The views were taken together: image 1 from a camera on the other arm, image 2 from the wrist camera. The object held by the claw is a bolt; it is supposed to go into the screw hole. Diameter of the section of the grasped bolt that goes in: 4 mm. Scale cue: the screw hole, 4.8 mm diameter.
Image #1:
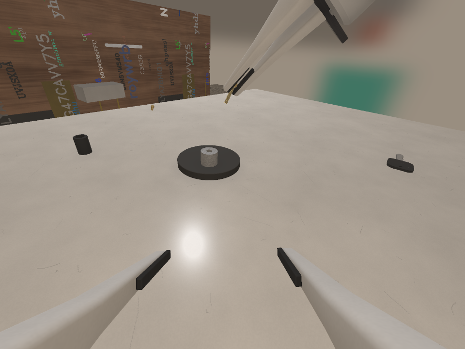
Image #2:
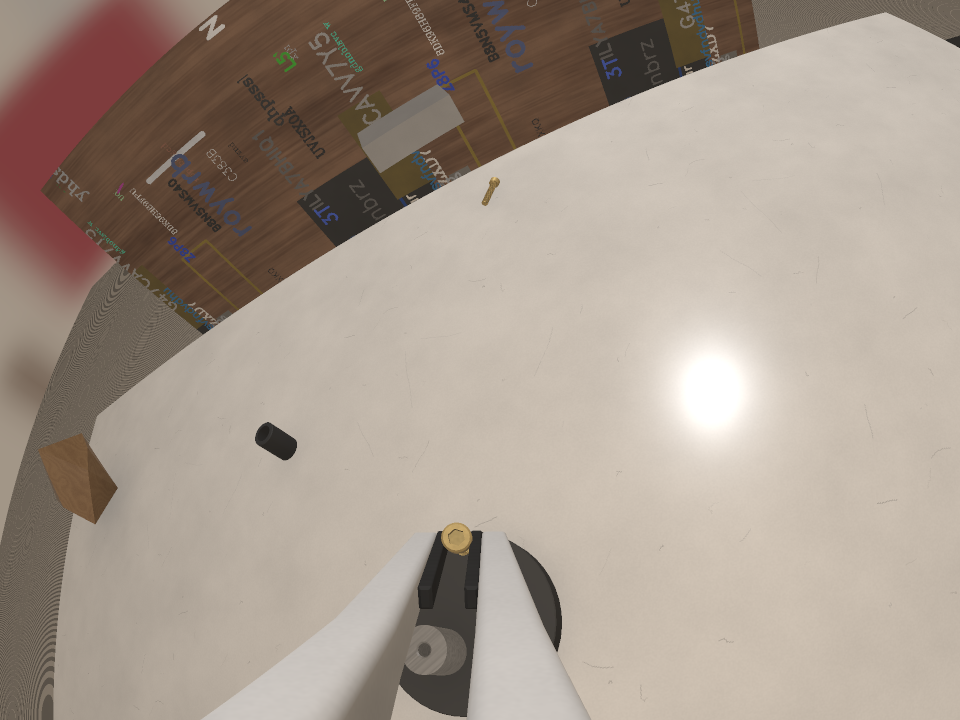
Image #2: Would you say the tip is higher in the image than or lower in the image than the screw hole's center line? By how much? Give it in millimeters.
31.4 mm higher
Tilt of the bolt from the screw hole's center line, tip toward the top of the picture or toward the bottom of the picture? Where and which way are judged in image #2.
Up
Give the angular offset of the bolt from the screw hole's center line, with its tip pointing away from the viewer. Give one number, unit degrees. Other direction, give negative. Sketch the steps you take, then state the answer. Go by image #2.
Tip at (463, 547)
20 mm back along its center line: (457, 538)
If it were straight, that would be at (421, 526)
The difference has a component of 33.5 px toward the viewer
At about 4.09 px/mm, that's 33.5 / 4.09 = 8.2 mm
Its rear end leans asin(8.2 / 20) = 24° that way, so its tip points away from the viewer
So: 24
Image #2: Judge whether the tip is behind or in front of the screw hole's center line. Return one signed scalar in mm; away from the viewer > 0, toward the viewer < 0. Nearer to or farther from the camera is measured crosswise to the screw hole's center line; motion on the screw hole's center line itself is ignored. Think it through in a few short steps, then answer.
Image #2: tip at (463, 547), screw hole at (423, 649)
Image #1: tip at (225, 103), screw hole at (209, 150)
Let g be the gap along the axis, d the offset away from image #2's camera, and s the offset downward in image #2
s ≈ -31.4 mm
In image #2 it looks -7.1 mm out along the axis: 0.51 g + 0.85 d + 0.15 s = -7.1
In image #1 it looks 51.4 mm out along the axis: 0.9 g - 0.11 d - 0.41 s = 51.4
Solving: g = 39.6 mm, d = -26.5 mm
So: -26.5
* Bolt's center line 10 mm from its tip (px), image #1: (229, 94)
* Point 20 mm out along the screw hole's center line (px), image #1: (209, 131)
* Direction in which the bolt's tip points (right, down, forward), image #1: [-0.46, 0.81, 0.38]
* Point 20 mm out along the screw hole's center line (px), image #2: (388, 645)
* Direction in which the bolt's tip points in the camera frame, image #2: [0.03, 0.46, 0.89]
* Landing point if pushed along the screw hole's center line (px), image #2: (519, 574)
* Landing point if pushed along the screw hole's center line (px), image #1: (224, 137)
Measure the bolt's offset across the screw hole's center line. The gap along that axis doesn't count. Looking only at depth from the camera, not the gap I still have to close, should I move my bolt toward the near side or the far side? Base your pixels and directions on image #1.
Toward the near side.
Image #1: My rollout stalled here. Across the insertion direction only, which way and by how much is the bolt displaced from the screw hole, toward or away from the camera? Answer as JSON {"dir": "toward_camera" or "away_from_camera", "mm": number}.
{"dir": "away_from_camera", "mm": 37.9}
